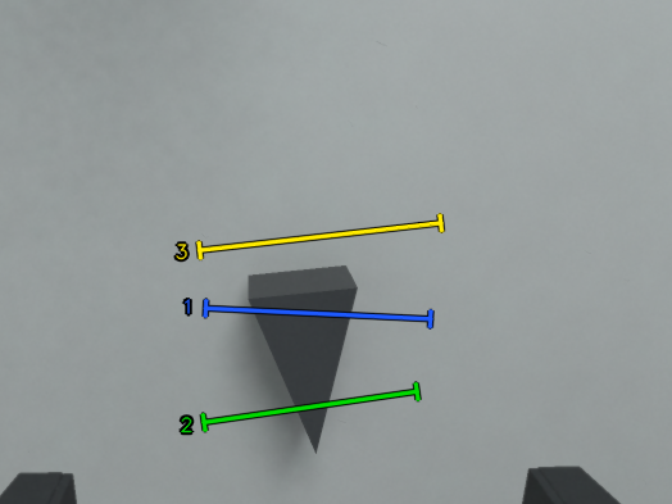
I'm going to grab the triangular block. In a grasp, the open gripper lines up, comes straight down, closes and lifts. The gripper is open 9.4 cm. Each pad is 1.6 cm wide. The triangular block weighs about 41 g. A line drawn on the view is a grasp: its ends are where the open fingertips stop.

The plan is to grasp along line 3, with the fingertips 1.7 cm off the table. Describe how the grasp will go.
The fingers miss it, and close on air.
